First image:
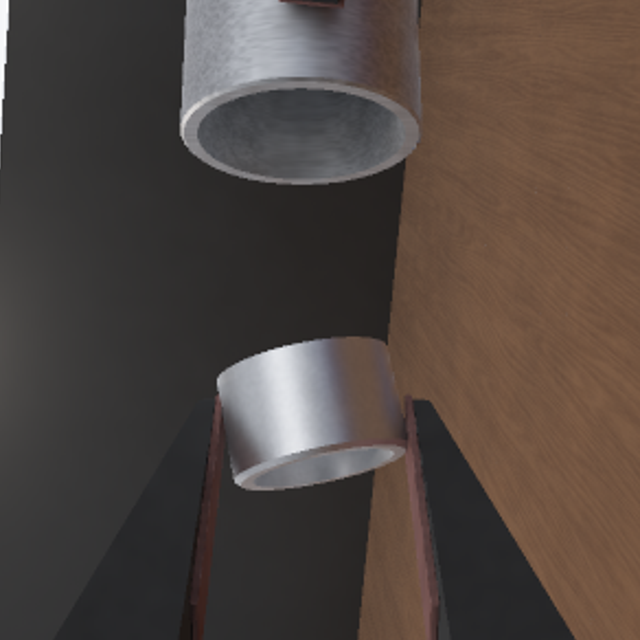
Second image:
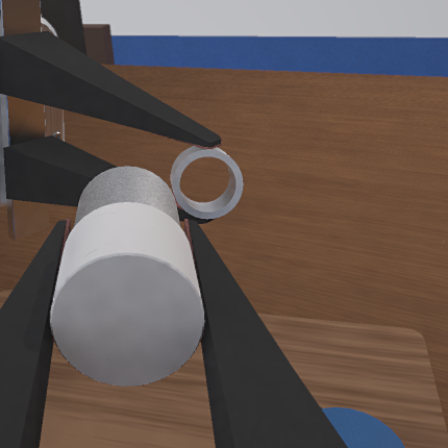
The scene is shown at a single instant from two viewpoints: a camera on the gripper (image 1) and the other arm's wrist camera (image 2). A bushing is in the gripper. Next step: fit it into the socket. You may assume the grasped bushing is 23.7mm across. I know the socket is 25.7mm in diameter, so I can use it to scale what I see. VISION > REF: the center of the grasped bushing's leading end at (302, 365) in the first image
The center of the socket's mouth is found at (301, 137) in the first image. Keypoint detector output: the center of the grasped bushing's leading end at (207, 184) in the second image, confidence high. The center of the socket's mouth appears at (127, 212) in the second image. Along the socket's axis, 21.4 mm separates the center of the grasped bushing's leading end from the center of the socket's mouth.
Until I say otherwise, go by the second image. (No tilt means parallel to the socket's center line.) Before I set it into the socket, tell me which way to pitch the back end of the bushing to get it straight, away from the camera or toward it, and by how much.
Toward the camera by 11°
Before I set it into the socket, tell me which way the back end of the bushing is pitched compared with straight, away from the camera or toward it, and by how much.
Away from the camera by 11°
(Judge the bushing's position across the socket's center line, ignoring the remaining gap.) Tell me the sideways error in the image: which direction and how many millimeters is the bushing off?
Right, 27 mm
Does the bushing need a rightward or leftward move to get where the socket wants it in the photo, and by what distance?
Leftward, 27 mm
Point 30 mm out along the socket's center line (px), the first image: (300, 376)
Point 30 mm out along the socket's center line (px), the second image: (127, 175)
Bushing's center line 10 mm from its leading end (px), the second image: (204, 178)
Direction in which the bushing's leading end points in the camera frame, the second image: [-0.01, 0.07, -1.00]
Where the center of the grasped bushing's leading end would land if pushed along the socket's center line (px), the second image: (217, 212)
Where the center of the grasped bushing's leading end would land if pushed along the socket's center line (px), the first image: (302, 219)
